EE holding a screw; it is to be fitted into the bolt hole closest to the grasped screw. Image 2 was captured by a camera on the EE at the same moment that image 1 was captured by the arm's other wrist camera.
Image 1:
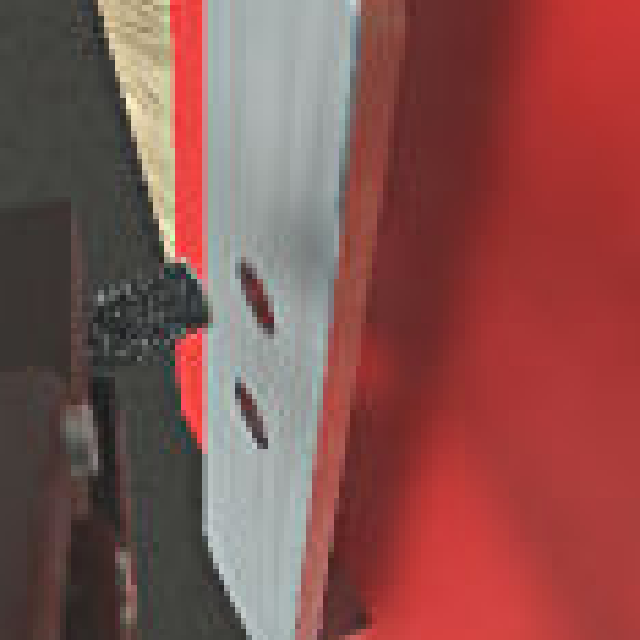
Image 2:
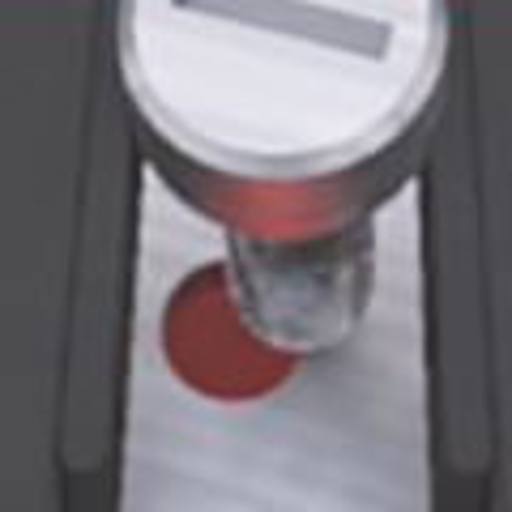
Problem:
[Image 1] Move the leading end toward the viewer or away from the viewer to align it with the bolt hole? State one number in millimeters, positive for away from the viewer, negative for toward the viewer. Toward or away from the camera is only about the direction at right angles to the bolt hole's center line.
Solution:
2
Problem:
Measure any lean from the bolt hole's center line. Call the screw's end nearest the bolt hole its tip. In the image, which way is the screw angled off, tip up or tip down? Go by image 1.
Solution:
Tip up
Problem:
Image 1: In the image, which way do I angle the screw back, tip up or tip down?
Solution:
Tip down
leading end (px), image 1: (198, 290)
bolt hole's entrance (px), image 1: (256, 298)
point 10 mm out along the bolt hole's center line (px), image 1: (168, 333)
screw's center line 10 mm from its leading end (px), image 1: (109, 331)
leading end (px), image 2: (304, 281)
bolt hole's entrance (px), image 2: (233, 328)
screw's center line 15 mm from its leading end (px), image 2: (293, 158)
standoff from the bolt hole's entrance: 6 mm
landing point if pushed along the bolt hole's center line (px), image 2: (301, 326)
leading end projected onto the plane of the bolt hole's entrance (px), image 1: (251, 269)
